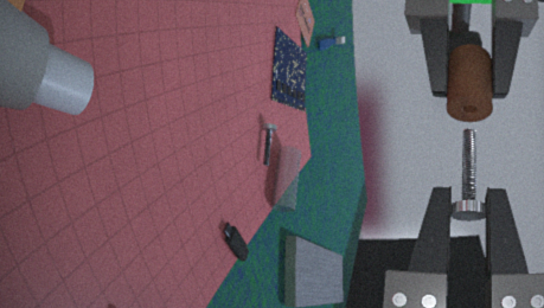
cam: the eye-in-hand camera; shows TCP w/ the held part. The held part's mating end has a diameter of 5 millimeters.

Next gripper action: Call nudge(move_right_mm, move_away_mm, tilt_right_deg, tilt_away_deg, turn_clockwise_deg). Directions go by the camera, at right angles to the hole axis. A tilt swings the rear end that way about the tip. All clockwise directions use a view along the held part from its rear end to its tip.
nudge(0.0, 0.0, 0, 0, 0)
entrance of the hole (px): (469, 109)
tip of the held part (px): (469, 131)
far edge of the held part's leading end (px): (469, 134)
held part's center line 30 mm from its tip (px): (468, 208)
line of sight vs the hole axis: 56 deg
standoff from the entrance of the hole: 10 mm
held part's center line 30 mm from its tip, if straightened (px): (468, 208)
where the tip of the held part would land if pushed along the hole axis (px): (469, 109)
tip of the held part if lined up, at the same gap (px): (469, 131)
